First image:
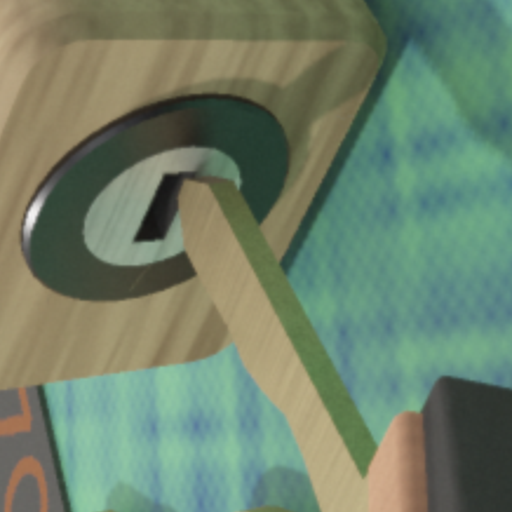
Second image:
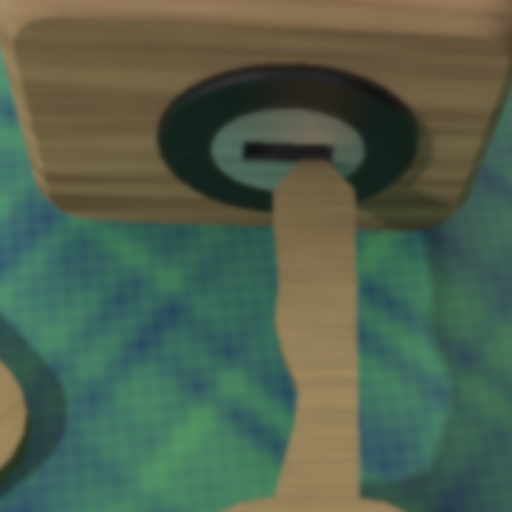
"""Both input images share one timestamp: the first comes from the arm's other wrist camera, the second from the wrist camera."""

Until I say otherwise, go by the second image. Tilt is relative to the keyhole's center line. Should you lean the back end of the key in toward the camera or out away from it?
toward
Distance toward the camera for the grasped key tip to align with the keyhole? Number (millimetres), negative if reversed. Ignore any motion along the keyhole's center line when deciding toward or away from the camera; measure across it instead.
1.9
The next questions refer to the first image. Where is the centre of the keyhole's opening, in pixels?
(163,206)
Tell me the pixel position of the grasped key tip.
(194,186)
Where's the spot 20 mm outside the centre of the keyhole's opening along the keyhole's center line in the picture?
(254,418)
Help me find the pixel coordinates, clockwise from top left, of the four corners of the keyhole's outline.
(163,172), (196,170), (164,240), (131,242)
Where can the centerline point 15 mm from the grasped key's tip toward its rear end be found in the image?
(271,336)
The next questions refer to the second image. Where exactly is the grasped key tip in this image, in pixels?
(313,166)
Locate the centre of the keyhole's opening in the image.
(288,152)
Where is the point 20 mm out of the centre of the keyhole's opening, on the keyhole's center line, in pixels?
(287,369)
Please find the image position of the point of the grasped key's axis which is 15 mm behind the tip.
(313,326)
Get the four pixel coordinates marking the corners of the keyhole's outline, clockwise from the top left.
(243,141), (334,144), (331,162), (242,159)
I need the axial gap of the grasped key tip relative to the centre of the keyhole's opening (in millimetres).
0.2
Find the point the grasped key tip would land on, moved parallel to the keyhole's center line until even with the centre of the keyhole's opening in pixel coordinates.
(313,163)
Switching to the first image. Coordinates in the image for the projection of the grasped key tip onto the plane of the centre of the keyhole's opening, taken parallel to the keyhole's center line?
(193,184)
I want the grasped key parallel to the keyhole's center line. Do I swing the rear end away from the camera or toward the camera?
Toward
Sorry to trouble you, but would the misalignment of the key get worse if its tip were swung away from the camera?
No
